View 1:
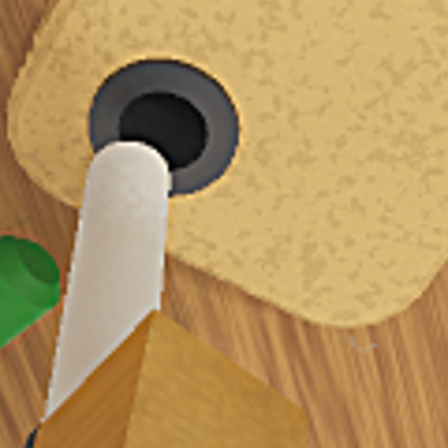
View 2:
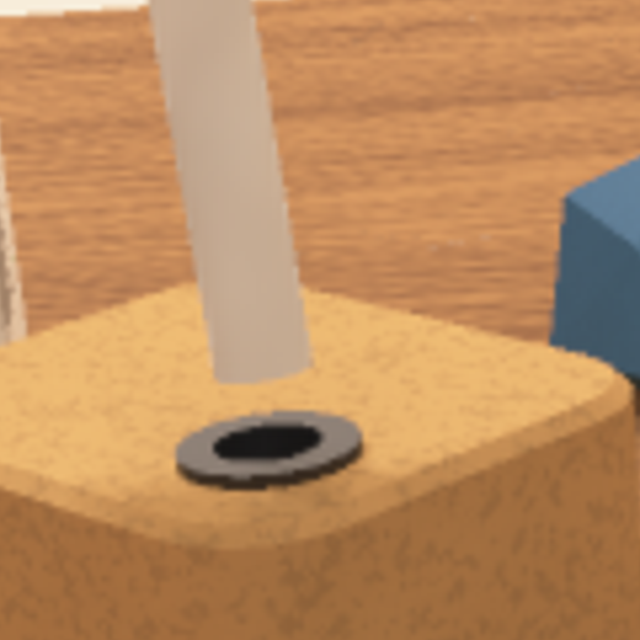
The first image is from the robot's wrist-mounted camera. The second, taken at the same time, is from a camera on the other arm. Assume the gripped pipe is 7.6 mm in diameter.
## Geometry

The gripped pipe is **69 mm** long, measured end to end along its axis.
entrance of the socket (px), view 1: (163, 132)
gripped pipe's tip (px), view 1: (128, 178)
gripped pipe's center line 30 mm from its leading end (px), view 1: (108, 341)
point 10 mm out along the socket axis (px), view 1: (150, 184)
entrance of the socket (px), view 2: (268, 442)
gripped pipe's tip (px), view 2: (264, 371)
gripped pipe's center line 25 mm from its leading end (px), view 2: (207, 44)
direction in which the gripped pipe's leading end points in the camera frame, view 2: [0.14, 0.95, 0.28]
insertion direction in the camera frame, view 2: [0.08, 0.92, 0.38]
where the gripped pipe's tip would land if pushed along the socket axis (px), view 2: (274, 454)
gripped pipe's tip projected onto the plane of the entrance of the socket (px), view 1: (137, 144)
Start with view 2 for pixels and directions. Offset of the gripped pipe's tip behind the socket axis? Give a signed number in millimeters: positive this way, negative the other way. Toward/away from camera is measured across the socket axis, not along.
-2.9
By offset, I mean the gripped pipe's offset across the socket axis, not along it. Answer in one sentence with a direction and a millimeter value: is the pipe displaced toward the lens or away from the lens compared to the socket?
It is displaced 2.9 mm toward the lens.
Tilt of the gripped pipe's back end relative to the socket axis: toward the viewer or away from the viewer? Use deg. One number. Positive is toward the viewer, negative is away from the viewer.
-6.4
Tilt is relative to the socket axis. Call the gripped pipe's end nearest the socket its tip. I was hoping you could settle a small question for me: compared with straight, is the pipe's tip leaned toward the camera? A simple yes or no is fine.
Yes
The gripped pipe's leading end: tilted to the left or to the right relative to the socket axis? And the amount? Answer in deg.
right, 3.0°
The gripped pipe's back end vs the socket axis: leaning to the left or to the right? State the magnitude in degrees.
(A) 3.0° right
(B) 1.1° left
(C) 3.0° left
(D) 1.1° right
C
